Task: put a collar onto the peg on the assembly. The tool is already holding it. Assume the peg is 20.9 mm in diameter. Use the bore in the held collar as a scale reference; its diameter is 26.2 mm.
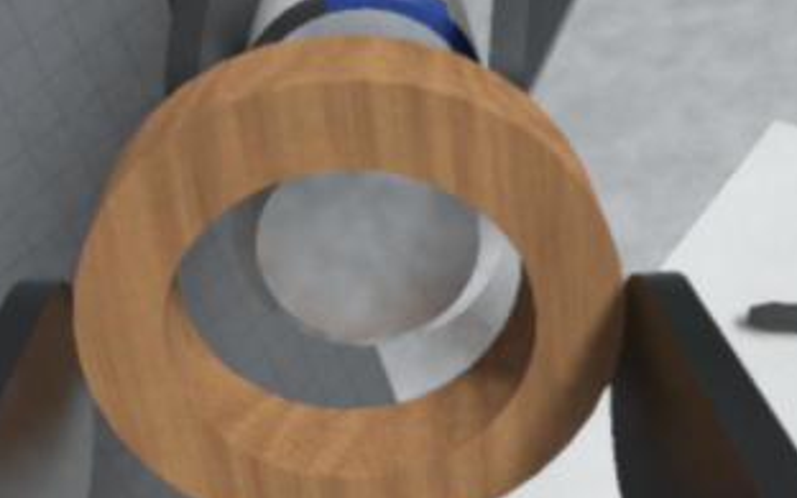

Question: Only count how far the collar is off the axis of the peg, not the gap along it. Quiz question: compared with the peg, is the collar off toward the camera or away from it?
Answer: Away from it
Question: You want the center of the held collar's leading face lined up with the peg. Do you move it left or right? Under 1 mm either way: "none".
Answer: right
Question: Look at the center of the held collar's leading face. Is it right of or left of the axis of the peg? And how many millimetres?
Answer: left, 2 mm
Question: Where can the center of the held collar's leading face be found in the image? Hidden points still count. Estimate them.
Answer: [348, 272]
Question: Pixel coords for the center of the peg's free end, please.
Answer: [368, 246]
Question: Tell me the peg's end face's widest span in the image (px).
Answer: 224 px
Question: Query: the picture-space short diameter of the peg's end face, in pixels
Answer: 192 px
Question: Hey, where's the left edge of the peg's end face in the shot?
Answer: [256, 249]
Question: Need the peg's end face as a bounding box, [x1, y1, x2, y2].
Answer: [256, 146, 480, 339]
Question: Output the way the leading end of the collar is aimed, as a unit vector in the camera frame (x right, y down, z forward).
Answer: [-0.03, -0.35, 0.94]
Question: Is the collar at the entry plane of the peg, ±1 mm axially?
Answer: yes
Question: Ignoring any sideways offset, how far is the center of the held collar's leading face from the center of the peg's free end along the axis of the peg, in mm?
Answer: 0 mm
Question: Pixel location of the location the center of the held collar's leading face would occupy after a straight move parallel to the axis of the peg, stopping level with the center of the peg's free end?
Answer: [348, 270]
